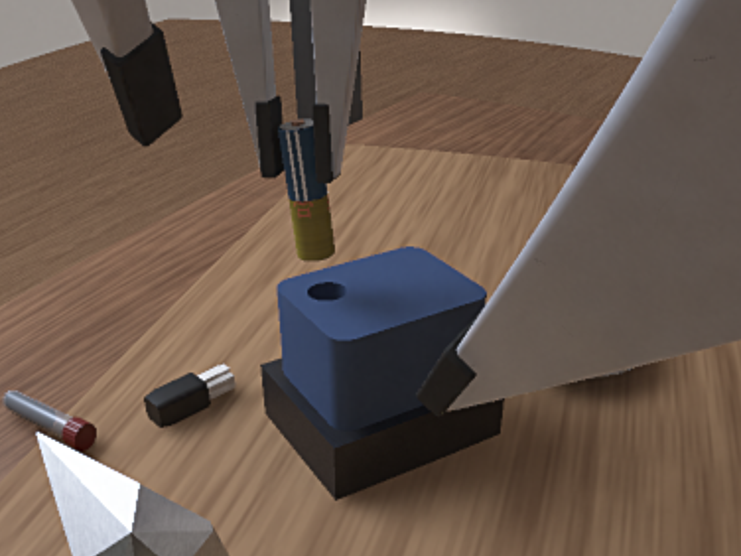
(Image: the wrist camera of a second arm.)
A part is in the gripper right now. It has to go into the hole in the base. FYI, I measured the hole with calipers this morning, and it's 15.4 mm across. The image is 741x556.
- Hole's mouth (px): [327, 291]
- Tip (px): [316, 254]
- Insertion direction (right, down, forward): [0.07, 0.84, 0.54]
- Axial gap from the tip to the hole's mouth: 0.0166 m
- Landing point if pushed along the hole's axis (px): [318, 293]
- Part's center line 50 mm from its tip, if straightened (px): [309, 124]
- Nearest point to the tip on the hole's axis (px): [325, 252]
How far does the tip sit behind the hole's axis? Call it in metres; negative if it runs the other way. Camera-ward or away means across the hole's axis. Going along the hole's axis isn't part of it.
-0.0013
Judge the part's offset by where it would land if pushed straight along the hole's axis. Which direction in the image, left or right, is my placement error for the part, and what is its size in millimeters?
Left, 3.3 mm
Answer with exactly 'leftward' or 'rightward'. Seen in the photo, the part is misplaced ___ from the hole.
leftward
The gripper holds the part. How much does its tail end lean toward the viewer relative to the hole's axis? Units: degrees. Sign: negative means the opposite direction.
-2
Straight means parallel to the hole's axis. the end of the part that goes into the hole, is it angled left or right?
right
